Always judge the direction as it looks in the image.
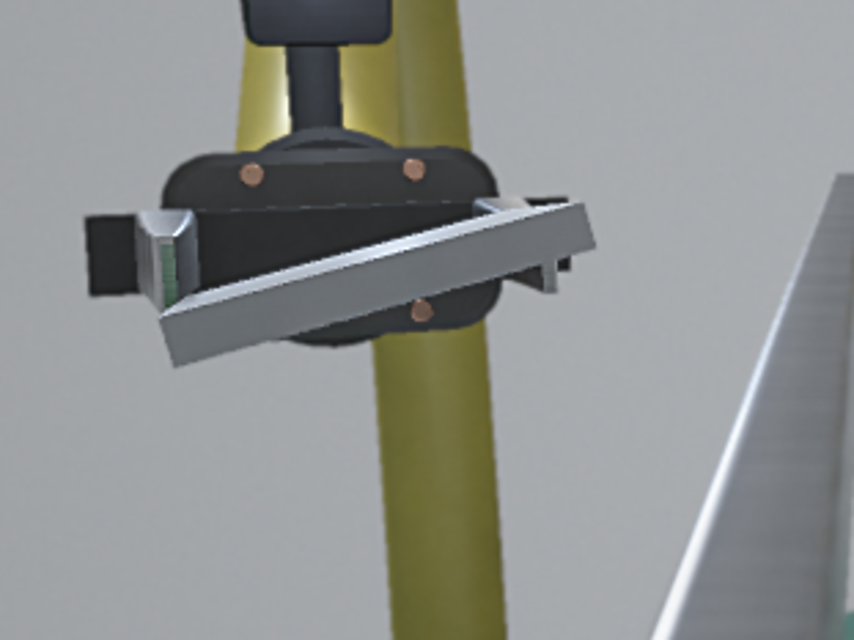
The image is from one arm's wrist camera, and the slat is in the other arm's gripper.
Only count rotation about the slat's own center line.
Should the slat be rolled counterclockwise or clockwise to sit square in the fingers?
Clockwise
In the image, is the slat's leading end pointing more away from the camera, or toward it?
Toward
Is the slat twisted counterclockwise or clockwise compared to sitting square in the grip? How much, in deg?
13° counterclockwise
